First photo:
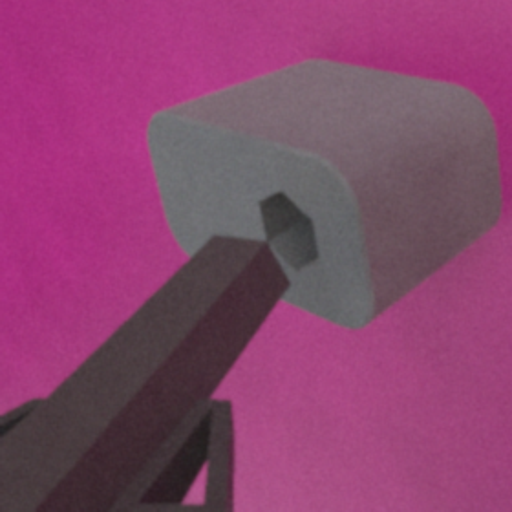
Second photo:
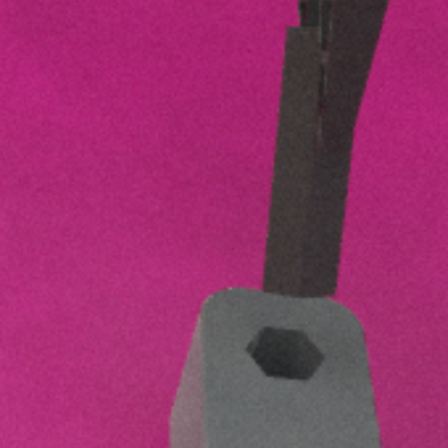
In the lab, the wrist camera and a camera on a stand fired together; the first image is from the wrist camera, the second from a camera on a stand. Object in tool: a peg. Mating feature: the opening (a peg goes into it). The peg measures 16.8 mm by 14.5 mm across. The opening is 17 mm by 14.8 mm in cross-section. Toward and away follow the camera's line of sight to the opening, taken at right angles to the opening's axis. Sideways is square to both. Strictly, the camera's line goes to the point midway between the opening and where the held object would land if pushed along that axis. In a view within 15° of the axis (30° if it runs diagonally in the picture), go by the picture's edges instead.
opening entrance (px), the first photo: [288, 231]
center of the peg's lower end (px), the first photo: [239, 277]
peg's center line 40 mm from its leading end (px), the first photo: [77, 468]
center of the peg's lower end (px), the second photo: [298, 289]
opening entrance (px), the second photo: [285, 353]
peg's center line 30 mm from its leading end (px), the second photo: [313, 144]
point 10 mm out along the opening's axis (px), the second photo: [297, 321]
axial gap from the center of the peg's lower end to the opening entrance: 14 mm
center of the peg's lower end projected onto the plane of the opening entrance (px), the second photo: [281, 334]
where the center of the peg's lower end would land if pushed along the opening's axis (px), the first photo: [308, 237]

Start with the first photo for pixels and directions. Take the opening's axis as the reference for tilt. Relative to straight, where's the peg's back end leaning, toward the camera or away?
It's leaning toward the camera.

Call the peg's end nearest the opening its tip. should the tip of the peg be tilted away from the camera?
no

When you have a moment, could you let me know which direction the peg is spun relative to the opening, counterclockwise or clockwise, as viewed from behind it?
Counterclockwise

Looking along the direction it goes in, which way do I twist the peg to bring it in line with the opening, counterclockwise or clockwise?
Twist it 21° clockwise.

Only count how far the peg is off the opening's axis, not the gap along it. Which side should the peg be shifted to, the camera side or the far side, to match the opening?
The far side, 5 mm.

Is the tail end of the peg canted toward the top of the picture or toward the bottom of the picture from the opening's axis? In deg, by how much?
down, 13 degrees

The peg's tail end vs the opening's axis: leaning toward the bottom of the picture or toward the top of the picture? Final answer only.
down
